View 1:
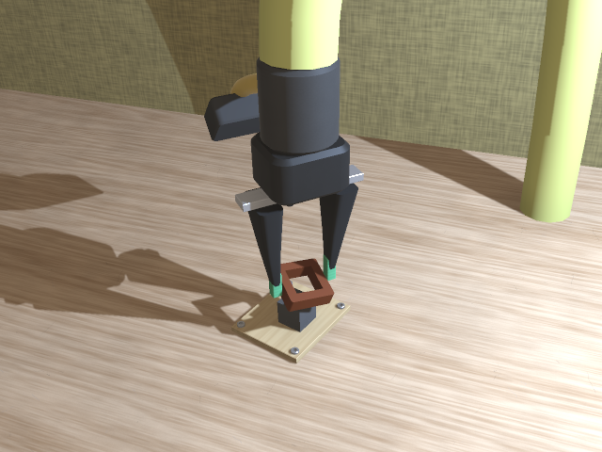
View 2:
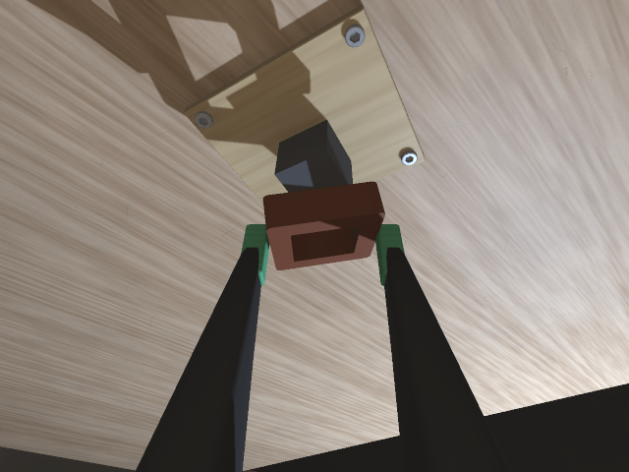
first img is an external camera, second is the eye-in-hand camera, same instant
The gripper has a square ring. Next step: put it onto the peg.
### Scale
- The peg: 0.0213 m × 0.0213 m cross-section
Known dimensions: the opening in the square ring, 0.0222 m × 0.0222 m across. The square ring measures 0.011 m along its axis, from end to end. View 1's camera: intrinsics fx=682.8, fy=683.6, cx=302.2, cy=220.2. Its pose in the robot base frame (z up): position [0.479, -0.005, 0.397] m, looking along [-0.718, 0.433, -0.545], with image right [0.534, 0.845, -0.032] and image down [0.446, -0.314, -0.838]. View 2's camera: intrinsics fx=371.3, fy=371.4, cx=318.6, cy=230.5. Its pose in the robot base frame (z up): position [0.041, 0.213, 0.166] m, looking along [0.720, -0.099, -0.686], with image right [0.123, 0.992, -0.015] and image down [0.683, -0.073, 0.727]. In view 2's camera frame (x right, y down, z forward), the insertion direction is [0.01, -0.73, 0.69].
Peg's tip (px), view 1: (296, 299)
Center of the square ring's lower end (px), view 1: (300, 289)
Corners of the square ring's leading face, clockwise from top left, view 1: (270, 274), (311, 267), (330, 303), (288, 312)
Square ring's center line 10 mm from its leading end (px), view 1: (303, 280)
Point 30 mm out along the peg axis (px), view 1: (294, 268)
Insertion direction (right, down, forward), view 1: [0.03, 0.84, 0.54]
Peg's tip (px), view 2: (314, 184)
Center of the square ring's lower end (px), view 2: (319, 215)
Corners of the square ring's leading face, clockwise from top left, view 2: (262, 195), (377, 180), (363, 230), (273, 243)
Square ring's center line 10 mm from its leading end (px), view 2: (324, 241)
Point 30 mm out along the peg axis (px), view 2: (312, 246)
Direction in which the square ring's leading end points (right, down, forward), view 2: [-0.16, -0.89, 0.43]
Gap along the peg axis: 12.4 mm
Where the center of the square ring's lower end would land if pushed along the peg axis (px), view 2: (320, 192)
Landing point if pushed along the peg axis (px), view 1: (300, 301)
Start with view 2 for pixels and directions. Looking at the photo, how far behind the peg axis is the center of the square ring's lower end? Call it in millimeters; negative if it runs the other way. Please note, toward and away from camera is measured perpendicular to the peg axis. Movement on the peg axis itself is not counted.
3.8
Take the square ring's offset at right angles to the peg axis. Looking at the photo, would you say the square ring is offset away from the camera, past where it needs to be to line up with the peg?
Yes
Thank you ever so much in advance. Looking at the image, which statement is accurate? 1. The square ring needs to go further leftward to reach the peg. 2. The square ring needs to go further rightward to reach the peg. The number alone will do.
1
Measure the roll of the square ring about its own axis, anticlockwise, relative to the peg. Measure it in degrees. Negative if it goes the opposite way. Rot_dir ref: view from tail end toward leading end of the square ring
-28
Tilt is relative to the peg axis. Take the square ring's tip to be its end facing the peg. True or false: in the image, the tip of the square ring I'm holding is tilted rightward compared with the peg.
False
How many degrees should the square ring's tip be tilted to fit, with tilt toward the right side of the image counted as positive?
11°
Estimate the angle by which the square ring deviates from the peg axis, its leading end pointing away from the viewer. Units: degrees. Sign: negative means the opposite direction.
-17
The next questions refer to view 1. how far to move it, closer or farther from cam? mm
farther, 2.8 mm
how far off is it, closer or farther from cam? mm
closer, 2.8 mm
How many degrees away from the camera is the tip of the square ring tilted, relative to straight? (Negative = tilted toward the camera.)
12°
